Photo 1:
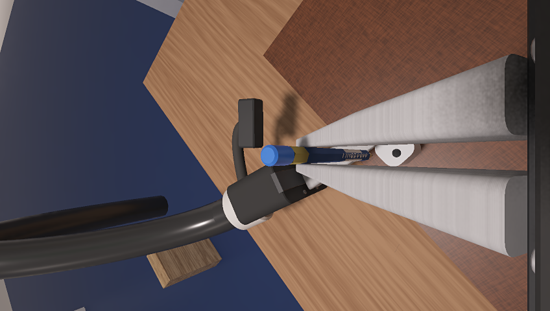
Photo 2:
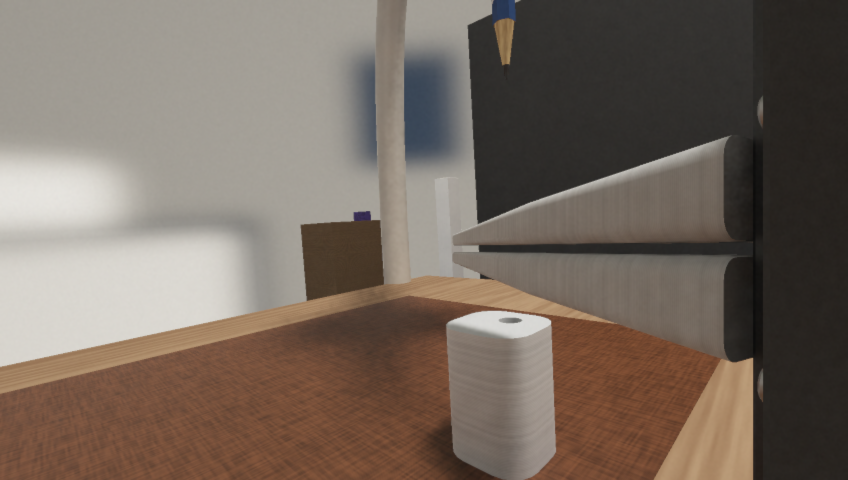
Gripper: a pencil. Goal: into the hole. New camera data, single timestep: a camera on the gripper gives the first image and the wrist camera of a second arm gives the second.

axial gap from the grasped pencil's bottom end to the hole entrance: 89.4 mm
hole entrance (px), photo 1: [396, 153]
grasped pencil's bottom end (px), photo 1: [372, 155]
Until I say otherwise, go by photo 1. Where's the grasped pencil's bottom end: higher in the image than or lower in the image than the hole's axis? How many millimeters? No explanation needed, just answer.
2.5 mm lower
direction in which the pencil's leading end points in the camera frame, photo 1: [0.55, 0.00, 0.84]
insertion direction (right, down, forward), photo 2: [0.06, 1.00, 0.07]
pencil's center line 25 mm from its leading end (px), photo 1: [362, 155]
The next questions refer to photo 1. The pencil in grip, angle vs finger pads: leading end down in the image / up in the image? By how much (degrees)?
0.0°
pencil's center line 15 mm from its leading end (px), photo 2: [504, 36]
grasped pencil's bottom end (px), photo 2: [506, 79]
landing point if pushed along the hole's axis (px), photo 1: [396, 155]
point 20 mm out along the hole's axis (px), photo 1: [392, 152]
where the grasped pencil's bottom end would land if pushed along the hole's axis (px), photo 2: [516, 320]
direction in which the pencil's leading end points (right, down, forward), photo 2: [0.06, 1.00, 0.07]
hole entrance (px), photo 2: [510, 320]
